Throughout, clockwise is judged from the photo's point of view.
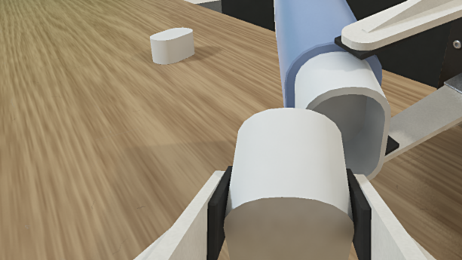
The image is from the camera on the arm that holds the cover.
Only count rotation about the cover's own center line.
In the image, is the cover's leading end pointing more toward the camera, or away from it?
Away
